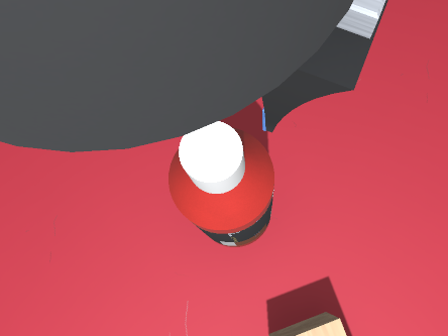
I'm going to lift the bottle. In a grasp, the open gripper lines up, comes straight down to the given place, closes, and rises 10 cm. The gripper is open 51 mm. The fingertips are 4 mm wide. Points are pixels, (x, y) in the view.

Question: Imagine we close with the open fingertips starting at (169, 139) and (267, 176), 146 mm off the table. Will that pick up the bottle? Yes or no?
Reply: Yes
